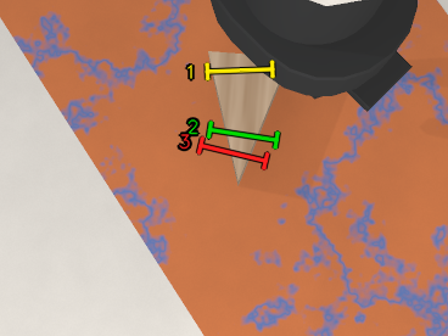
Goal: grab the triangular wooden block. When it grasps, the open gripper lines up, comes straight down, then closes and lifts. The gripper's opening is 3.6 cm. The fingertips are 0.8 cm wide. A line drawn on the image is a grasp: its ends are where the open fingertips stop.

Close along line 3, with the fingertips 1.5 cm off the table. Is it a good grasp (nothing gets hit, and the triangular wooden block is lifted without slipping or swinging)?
Yes
